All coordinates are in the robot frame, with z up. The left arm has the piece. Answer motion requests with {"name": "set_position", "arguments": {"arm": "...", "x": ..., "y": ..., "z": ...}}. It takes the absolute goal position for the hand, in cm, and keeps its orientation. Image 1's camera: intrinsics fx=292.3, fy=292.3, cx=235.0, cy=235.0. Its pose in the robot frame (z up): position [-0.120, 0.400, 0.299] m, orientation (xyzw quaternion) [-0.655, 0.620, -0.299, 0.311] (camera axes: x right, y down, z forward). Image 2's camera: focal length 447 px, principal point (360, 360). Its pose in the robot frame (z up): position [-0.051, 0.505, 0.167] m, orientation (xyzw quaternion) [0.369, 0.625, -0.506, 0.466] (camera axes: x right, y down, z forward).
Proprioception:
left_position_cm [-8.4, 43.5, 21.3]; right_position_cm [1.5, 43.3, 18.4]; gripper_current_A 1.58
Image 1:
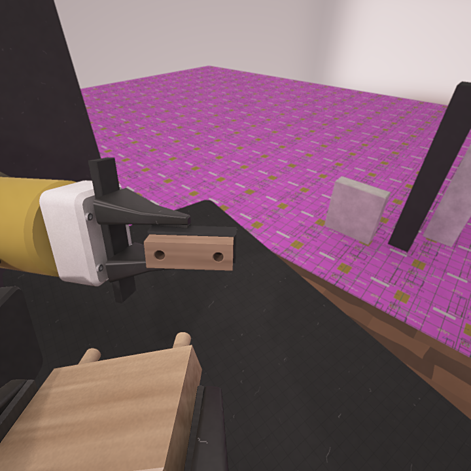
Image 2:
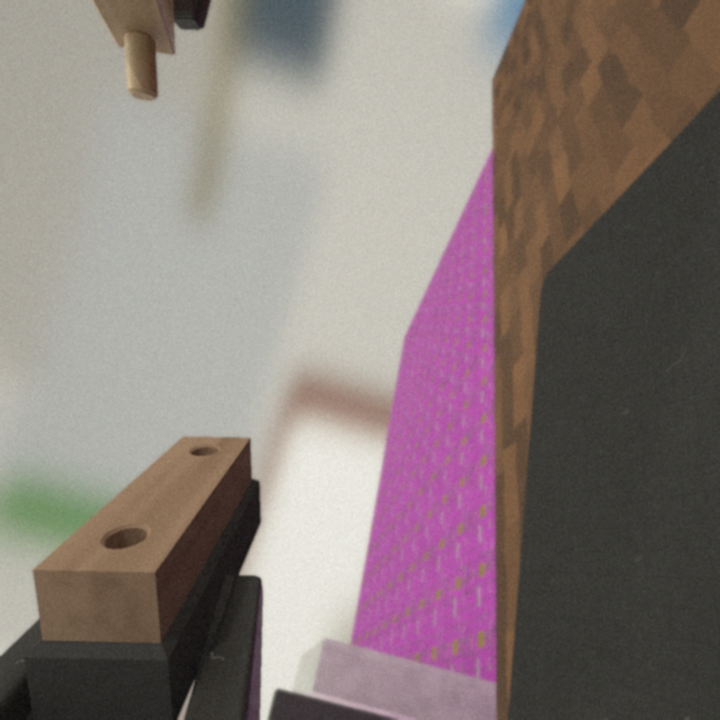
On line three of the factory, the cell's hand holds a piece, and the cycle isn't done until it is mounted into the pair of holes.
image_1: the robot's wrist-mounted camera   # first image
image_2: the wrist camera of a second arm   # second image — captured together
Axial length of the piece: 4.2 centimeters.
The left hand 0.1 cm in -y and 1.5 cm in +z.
{"name": "set_position", "arguments": {"arm": "left", "x": -8.4, "y": 43.4, "z": 22.8}}
